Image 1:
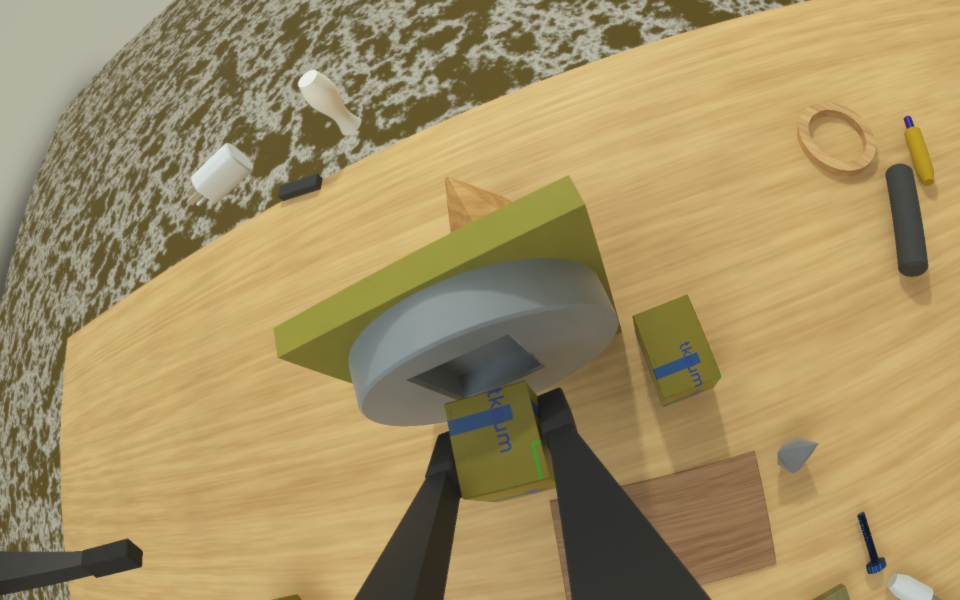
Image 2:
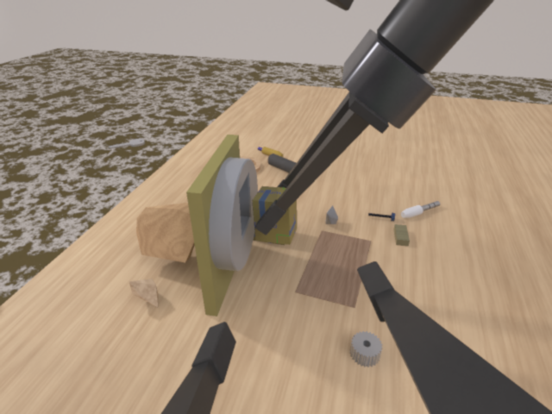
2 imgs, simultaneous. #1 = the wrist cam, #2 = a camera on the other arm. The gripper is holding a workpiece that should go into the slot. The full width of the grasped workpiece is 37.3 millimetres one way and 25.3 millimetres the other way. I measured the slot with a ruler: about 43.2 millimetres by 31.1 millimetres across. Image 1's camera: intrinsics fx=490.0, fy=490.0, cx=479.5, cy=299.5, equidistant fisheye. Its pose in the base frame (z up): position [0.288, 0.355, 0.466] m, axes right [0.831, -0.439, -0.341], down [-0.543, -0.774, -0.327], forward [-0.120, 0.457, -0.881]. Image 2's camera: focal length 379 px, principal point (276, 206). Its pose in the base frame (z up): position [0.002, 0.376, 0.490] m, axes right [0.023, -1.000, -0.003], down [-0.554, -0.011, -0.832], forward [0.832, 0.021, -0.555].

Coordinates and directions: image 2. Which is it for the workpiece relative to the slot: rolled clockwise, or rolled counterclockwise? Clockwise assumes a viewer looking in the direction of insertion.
clockwise

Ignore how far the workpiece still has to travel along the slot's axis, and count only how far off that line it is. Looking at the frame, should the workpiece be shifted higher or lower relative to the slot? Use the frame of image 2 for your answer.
Higher

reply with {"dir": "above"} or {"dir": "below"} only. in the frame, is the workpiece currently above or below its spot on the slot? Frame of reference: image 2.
{"dir": "below"}

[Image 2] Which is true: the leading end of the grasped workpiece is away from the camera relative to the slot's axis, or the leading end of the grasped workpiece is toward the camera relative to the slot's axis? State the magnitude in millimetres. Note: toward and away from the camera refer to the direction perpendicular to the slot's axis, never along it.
3 mm away

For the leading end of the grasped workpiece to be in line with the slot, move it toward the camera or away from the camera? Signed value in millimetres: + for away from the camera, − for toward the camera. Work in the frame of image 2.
-3

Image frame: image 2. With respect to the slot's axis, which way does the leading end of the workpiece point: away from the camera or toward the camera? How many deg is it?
7 deg away

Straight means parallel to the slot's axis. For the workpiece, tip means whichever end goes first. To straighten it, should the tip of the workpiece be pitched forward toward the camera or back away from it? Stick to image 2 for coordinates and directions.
The tip should be pitched forward toward the camera.

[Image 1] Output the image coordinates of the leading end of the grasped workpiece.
(500, 405)

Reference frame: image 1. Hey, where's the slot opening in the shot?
(483, 373)

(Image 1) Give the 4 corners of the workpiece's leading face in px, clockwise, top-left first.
(445, 403), (523, 380), (545, 406), (481, 424)

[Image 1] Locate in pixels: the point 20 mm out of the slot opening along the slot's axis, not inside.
(503, 431)

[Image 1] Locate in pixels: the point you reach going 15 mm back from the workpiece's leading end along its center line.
(510, 449)

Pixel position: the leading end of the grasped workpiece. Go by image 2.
(258, 213)

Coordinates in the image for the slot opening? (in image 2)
(245, 206)

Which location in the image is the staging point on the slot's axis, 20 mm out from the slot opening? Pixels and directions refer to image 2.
(269, 208)

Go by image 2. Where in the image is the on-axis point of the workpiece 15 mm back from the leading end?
(276, 214)

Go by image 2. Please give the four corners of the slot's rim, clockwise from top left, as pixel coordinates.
(248, 173), (251, 217), (242, 238), (239, 193)

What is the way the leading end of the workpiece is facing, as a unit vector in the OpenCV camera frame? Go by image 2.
[-0.96, -0.09, 0.26]

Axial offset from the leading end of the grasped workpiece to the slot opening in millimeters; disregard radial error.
10 mm

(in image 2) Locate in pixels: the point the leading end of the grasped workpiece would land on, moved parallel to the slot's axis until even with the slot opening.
(246, 211)

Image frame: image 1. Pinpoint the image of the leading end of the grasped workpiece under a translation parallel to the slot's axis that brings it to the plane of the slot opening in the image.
(489, 376)
